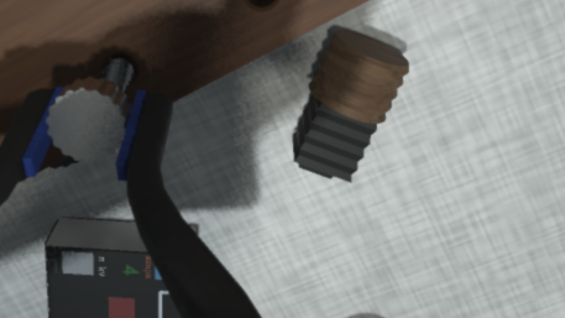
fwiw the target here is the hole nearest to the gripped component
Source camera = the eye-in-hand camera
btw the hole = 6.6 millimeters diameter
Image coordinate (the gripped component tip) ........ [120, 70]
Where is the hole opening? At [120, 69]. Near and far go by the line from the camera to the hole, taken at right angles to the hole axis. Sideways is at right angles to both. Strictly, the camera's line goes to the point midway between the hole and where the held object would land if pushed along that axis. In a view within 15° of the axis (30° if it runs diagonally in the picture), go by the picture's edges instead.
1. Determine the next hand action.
It's lined up and straight, so guide it straight in.
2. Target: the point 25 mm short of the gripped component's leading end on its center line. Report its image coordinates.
[88, 122]
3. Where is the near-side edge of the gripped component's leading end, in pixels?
[126, 59]
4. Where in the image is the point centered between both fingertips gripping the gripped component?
[102, 96]
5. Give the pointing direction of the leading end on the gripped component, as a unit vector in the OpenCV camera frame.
[0.05, -0.26, 0.96]
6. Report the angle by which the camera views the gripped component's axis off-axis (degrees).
25°
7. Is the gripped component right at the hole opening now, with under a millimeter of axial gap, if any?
yes
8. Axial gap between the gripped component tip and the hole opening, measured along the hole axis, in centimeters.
0.01 cm
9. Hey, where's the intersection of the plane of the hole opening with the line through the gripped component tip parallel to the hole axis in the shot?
[120, 70]
